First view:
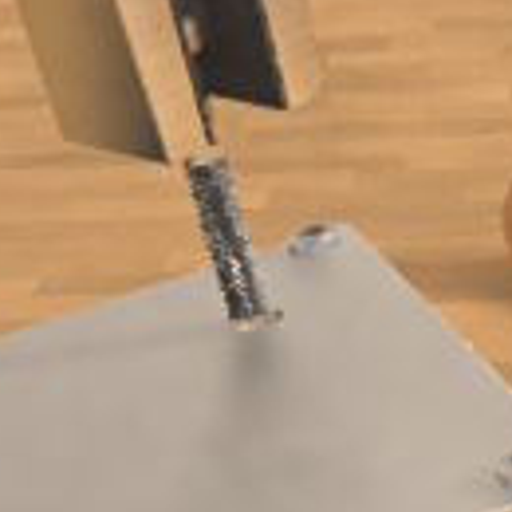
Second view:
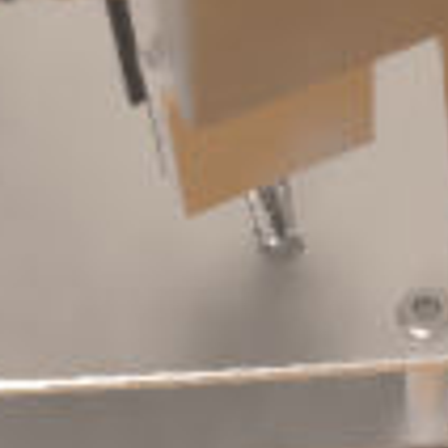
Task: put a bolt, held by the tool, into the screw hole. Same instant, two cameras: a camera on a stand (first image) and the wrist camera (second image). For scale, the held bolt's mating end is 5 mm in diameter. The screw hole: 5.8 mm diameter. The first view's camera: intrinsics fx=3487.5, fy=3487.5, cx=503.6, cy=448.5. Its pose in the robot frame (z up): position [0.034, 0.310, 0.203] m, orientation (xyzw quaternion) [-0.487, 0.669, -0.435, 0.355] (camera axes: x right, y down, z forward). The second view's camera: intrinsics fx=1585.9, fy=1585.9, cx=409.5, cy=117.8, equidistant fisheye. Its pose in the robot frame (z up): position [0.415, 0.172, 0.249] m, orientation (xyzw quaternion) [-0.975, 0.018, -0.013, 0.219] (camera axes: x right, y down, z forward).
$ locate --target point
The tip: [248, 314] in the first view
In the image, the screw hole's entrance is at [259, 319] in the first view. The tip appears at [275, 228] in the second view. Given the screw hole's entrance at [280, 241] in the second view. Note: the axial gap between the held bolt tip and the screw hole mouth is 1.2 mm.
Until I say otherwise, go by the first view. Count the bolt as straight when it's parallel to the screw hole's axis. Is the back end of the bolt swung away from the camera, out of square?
No
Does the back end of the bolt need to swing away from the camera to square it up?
Yes
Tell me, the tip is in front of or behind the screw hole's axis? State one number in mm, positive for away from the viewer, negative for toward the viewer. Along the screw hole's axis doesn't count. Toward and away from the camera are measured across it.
-0.7
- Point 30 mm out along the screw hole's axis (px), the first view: [192, 76]
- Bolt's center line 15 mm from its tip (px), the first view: [214, 196]
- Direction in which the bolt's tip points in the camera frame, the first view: [0.22, 0.87, 0.45]
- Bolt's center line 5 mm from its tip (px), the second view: [270, 205]
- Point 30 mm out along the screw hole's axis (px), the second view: [262, 92]
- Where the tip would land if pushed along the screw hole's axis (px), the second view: [275, 233]
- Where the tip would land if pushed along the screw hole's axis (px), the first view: [250, 324]
